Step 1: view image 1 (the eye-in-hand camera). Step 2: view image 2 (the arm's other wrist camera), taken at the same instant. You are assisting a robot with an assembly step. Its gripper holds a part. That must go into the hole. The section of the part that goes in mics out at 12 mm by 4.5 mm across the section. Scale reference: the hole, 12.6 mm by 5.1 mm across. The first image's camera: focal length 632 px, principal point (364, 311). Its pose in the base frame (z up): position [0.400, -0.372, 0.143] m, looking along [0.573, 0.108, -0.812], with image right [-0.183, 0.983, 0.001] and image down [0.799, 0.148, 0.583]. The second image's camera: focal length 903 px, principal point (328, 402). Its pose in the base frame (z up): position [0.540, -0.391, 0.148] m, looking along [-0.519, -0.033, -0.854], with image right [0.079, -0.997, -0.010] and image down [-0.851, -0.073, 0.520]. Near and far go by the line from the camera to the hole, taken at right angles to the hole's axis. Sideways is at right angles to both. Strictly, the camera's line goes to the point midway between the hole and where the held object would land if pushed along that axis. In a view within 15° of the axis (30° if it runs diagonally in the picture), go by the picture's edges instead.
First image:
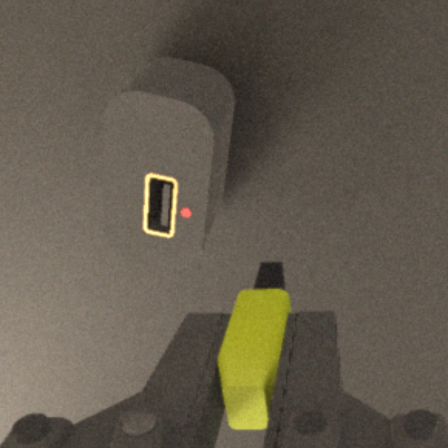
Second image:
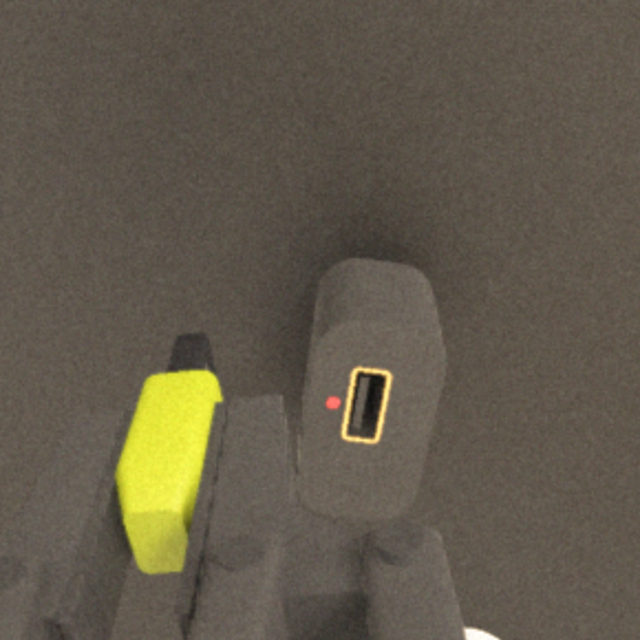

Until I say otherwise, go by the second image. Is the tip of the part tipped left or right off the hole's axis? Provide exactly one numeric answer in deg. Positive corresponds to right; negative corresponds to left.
-1
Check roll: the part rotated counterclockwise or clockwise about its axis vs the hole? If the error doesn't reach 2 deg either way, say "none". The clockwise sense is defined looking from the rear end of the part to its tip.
counterclockwise
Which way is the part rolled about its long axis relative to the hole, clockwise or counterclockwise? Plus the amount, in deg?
counterclockwise, 15 deg
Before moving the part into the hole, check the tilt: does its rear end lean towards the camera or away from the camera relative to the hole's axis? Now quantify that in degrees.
away, 2 deg
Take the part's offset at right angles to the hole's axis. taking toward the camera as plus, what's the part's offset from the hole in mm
+8.9 mm
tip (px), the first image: (274, 286)
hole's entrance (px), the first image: (160, 206)
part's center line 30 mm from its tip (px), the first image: (252, 378)
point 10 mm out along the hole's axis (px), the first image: (146, 229)
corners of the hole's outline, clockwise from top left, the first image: (149, 175), (174, 181), (170, 235), (146, 230)
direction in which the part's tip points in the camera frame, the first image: [0.00, -0.55, 0.83]
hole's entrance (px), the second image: (366, 406)
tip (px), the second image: (200, 367)
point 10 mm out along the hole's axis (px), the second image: (367, 440)
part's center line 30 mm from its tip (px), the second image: (169, 499)
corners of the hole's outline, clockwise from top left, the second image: (356, 370), (388, 374), (375, 440), (344, 436)
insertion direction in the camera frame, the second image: [0.01, -0.52, 0.85]
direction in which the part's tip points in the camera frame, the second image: [0.00, -0.55, 0.83]
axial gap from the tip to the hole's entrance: 8.6 mm
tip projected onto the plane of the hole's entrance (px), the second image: (207, 340)
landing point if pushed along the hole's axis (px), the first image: (278, 264)
